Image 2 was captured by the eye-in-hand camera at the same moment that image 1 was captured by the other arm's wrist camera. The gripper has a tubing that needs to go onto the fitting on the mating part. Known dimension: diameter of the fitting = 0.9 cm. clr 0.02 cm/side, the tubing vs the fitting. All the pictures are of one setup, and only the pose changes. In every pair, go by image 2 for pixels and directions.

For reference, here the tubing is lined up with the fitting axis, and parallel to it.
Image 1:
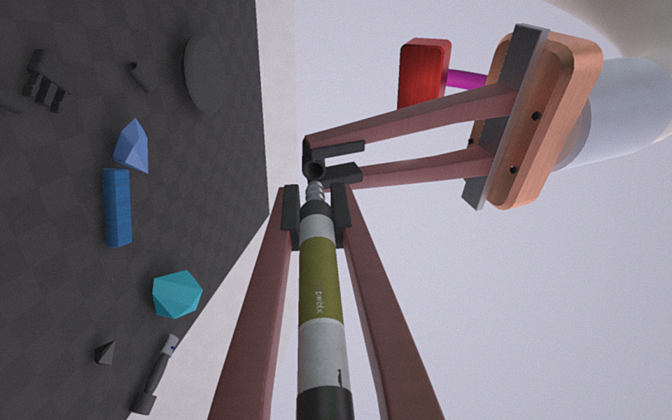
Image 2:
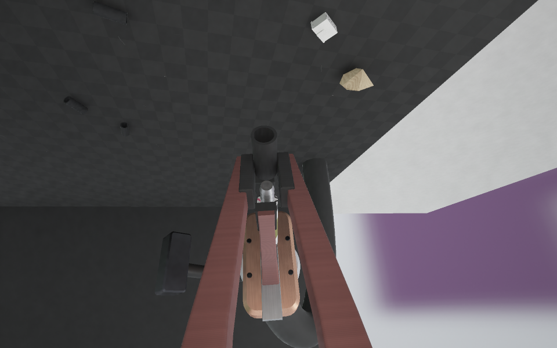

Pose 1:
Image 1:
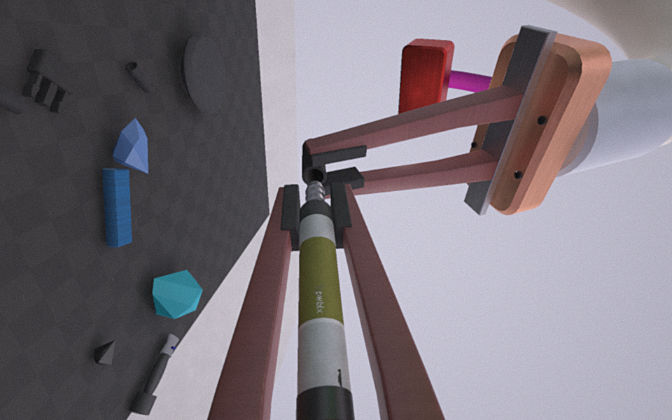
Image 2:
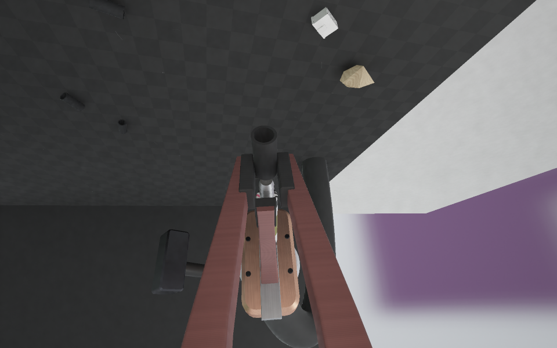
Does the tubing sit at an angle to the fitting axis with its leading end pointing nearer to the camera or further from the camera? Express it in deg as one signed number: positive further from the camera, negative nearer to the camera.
0

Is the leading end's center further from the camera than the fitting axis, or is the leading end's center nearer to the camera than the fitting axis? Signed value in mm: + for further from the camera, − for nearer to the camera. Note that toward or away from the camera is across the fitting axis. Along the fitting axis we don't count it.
0.0

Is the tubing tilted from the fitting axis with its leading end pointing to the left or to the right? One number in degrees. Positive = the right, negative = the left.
0
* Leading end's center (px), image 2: (265, 171)
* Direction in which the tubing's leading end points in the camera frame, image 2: [-0.01, 0.57, 0.82]

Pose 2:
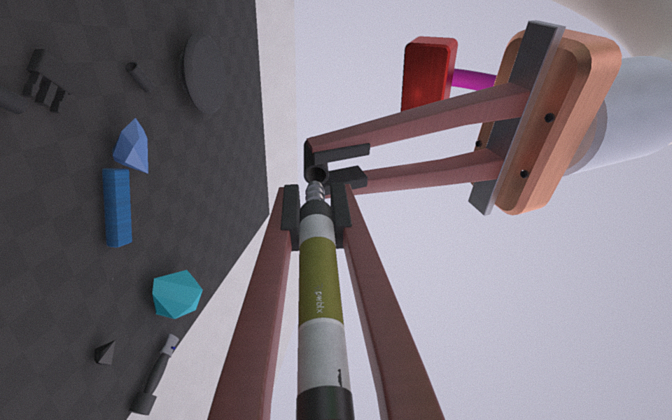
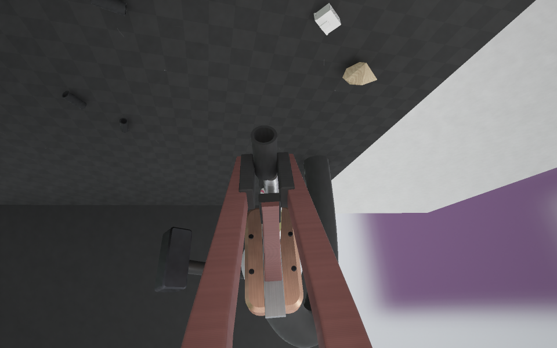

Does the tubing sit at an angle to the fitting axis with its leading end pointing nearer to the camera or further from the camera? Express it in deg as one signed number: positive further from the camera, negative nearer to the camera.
0

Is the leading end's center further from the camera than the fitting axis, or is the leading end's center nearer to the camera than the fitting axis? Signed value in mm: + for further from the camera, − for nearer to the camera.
-1.0

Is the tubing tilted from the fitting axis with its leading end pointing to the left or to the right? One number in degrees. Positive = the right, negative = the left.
0
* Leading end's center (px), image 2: (265, 171)
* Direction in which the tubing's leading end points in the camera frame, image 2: [-0.01, 0.57, 0.82]

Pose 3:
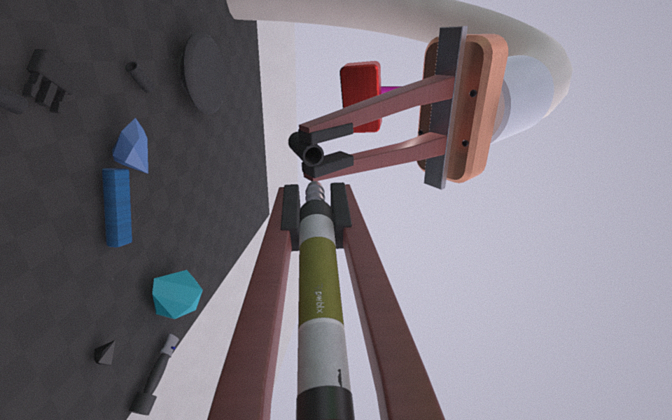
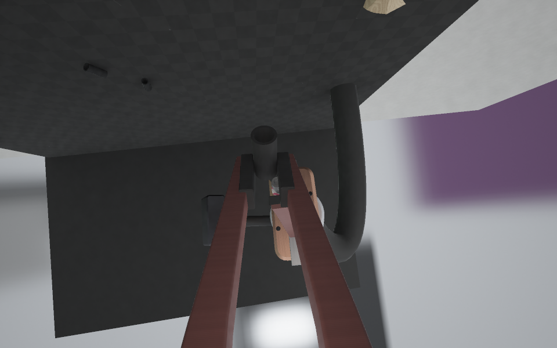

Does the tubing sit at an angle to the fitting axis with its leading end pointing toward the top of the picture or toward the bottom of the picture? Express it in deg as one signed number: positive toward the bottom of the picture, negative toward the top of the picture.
19

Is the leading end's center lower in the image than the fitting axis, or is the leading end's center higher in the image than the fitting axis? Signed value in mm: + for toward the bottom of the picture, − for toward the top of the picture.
0.3

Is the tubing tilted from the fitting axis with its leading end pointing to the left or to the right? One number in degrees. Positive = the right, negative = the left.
-9
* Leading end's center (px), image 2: (265, 171)
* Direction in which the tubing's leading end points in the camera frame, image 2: [-0.01, 0.57, 0.82]
